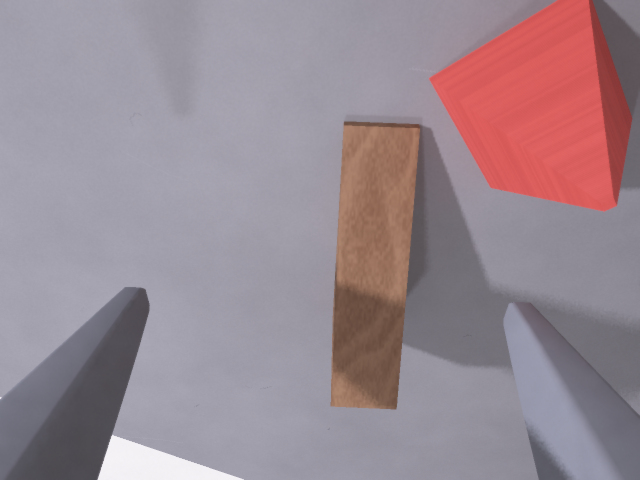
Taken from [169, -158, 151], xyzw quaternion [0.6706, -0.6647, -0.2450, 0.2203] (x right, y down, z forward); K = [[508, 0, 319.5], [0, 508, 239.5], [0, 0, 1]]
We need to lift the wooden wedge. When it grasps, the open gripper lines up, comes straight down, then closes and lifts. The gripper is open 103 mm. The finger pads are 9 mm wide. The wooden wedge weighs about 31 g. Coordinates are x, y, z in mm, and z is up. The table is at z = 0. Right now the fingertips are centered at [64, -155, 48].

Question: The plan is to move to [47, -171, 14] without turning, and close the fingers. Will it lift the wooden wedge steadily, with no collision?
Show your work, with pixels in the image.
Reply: Open fingertips: [227, 264] and [515, 275]
Their height above the table: 14 mm
Way in: clear.
The fingers overlap it by 13 mm from their tips.
Width at the pads: 23 mm
Once gripped, the pads press on it head-on.
Weight: about 31 g
Center of mass: [367, 289], 9 mm horizontally from the middle of where it's gripped
The pads can hold that.
Answer: Yes.

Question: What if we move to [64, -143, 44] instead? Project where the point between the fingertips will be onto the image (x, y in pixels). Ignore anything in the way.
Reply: [285, 292]

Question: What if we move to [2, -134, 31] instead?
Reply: [271, 382]

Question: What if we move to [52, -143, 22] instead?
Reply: [290, 271]

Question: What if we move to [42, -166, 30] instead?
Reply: [359, 311]

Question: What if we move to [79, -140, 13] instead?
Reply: [279, 191]

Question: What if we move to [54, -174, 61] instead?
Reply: [390, 362]
